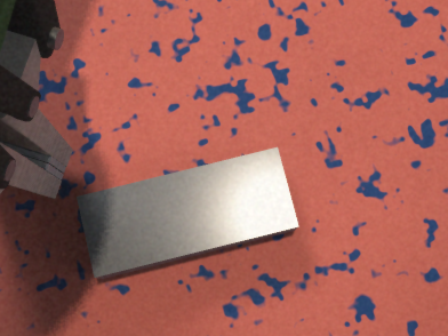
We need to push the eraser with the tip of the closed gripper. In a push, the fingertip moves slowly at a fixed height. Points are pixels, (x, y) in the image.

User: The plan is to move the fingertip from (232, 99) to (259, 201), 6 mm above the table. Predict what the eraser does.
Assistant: It slides, and turns clockwise by about 35° (seen from above).
